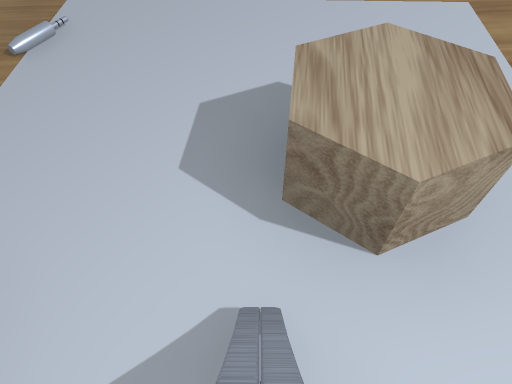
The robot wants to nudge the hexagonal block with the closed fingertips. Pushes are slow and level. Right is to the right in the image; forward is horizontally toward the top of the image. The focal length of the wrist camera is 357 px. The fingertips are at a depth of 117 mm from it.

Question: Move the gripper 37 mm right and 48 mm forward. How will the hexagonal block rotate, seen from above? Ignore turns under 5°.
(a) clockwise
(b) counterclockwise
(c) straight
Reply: c

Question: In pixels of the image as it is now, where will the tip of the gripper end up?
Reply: (348, 196)

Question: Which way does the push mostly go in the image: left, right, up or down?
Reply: up

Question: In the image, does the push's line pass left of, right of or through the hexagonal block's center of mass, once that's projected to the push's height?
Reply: Through it
